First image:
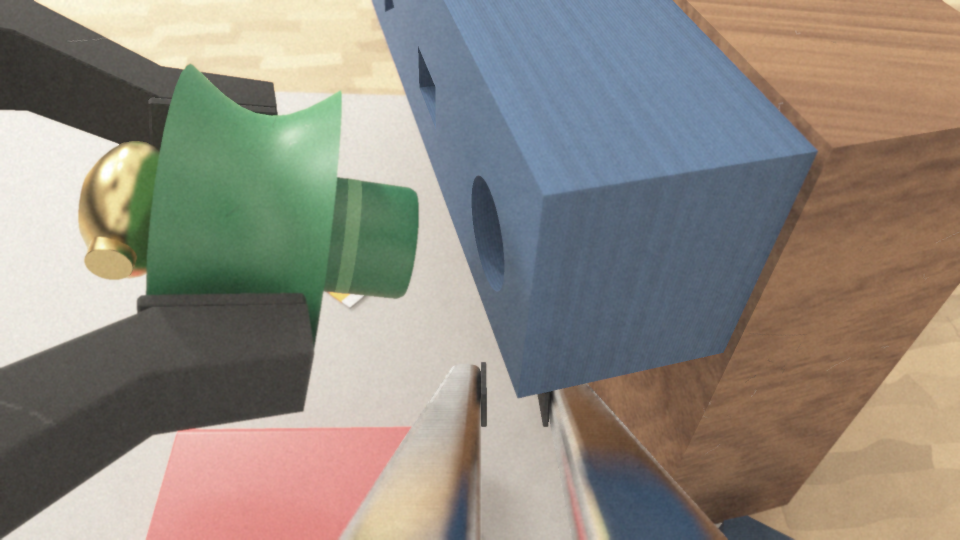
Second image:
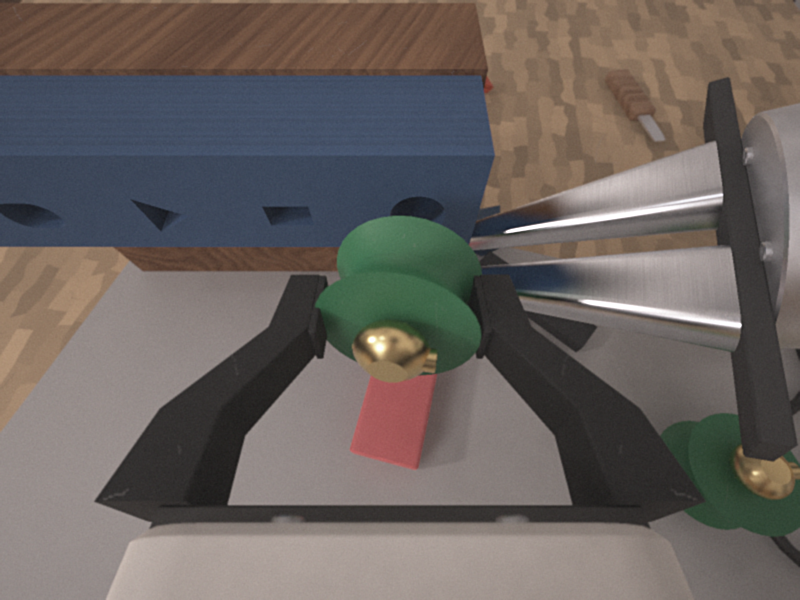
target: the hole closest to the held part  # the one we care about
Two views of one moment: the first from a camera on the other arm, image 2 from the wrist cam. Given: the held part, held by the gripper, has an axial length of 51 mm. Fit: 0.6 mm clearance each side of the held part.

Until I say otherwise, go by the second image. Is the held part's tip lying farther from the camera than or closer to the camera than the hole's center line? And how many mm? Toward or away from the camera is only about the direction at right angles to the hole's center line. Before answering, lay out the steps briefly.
The second image: tip at (413, 248), hole at (417, 216)
The first image: tip at (407, 243), hole at (486, 233)
Let g be the gap along the axis, d the offset away from the second image's camera, and s the offset to the right in the second image
s ≈ -1.7 mm
In the second image it looks 11.0 mm out along the axis: 0.76 g + 0.65 d + 0.01 s = 11.0
In the first image it looks -0.6 mm across the axis (down is positive): 0.74 d + 0.67 s = -0.6
Solving: g = 13.9 mm, d = 0.7 mm
Answer: 0.7 mm farther
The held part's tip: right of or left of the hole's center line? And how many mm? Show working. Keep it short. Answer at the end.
Tip at (413, 248), hole at (417, 216)
Gap along the axis ≈ 13.9 mm
Pushed straight in, it lands at (413, 217)
Its miss has a component of 4.5 px left
Scale that way ≈ 2.68 px/mm
Offset = 4.5 / 2.68 = 1.7 mm
Answer: 1.7 mm left
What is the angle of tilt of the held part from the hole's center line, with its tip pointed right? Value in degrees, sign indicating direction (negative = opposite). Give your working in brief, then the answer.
Tip at (413, 248)
50 mm back along its center line: (387, 370)
If it were straight, that would be at (416, 388)
The difference has a component of 27.0 px left
At about 3.58 px/mm, that's 27.0 / 3.58 = 7.5 mm
Its rear end leans asin(7.5 / 50) = 9° that way, so its tip points right
Answer: 9
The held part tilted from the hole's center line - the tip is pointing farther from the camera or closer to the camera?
farther
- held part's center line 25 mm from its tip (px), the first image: (259, 225)
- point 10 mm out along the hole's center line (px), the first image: (431, 243)
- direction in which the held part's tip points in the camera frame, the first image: [0.96, 0.11, 0.27]
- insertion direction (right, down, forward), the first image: [0.96, -0.17, 0.21]
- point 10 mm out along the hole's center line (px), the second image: (418, 238)
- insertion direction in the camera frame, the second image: [0.00, -0.89, 0.46]
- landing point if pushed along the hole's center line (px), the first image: (484, 230)
